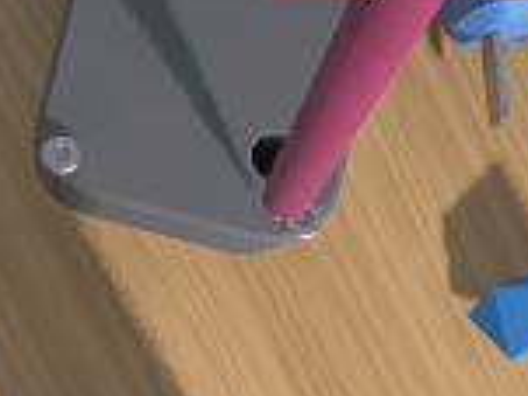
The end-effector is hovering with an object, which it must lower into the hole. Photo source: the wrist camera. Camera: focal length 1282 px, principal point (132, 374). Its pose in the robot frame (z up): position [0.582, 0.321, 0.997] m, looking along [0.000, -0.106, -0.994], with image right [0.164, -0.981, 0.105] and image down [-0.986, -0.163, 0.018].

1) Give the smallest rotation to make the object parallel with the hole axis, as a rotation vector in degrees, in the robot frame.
[7, -4, 0]
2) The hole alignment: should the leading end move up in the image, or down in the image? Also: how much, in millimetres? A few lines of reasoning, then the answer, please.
Leading end at (273, 218), hole at (274, 155)
Gap along the axis ≈ 3.6 mm
Pushed straight in, it lands at (269, 220)
Its miss has a component of 65.8 px down in the image
Scale that way ≈ 5.85 px/mm
Offset = 65.8 / 5.85 = 11.2 mm
So: 11.2 mm up
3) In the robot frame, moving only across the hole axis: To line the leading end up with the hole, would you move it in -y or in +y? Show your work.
Move right ≈ 0.9 mm, along [0.16, -0.99, 0.00]
Move down in the image ≈ -11.2 mm, along [-0.99, -0.16, 0.00]
y: 0.9 × -0.99 + -11.2 × -0.16 = 0.9 mm
So: +y
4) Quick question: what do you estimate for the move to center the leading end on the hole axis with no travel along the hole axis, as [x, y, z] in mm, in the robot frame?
[11.2, 1.0, 0.0]
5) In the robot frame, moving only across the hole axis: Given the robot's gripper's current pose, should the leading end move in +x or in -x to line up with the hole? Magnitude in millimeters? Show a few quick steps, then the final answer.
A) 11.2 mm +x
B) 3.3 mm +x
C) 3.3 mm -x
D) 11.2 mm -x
Move right ≈ 0.9 mm, along [0.16, -0.99, 0.00]
Move down in the image ≈ -11.2 mm, along [-0.99, -0.16, 0.00]
x: 0.9 × 0.16 + -11.2 × -0.99 = 11.2 mm
So: A
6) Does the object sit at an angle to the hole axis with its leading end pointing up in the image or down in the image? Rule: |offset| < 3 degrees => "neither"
Down
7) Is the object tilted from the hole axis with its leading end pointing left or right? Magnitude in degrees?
6 degrees right
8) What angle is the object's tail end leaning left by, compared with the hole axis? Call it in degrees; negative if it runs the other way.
6
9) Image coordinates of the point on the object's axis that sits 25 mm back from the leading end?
(292, 185)
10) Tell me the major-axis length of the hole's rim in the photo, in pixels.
47
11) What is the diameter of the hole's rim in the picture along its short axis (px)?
45
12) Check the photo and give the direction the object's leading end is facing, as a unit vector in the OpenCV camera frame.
[0.00, 0.08, 1.00]
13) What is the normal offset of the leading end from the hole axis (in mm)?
11.3
